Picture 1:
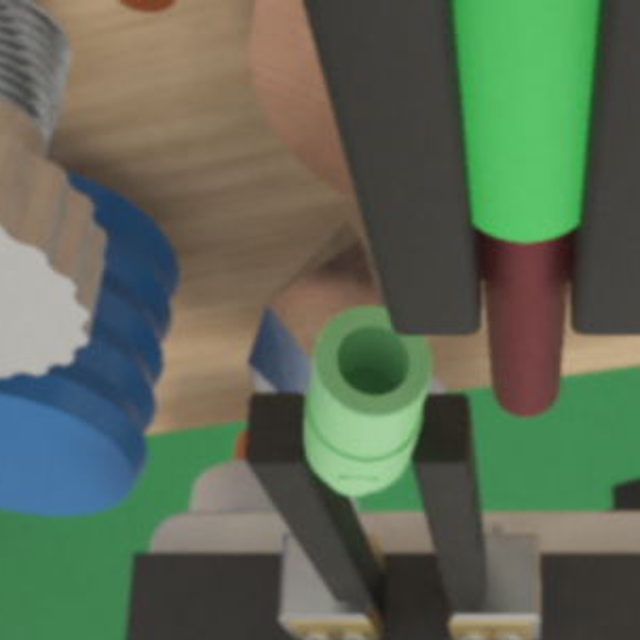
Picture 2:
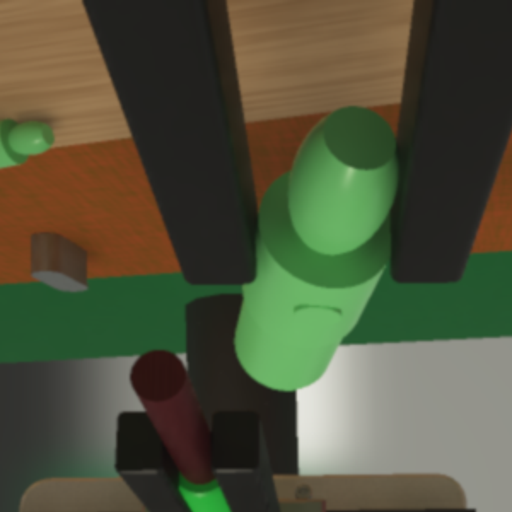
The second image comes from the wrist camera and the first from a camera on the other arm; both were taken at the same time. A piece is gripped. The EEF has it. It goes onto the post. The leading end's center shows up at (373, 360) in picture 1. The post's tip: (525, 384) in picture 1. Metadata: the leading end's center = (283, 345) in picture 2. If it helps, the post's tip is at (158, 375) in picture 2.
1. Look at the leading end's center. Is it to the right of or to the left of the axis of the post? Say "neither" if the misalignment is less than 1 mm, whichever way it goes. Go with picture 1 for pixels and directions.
left
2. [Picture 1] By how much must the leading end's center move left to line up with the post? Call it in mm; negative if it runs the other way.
-17.0
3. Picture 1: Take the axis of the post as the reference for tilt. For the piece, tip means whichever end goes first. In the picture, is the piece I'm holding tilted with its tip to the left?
No
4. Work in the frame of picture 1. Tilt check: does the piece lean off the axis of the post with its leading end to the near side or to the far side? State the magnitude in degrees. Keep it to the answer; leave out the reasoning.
near side, 3.1 degrees
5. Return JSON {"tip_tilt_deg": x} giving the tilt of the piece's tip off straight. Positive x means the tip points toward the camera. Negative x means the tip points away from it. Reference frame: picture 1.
{"tip_tilt_deg": 3.1}
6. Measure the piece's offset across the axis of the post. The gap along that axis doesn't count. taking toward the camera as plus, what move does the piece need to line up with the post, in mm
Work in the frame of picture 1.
+6.7 mm
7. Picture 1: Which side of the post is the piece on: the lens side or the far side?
the far side
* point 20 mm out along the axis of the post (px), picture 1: (525, 443)
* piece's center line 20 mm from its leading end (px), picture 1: (362, 418)
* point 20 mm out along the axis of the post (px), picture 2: (125, 307)
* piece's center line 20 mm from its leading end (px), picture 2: (310, 271)
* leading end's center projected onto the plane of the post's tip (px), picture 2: (284, 350)
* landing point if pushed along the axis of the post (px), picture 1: (371, 355)
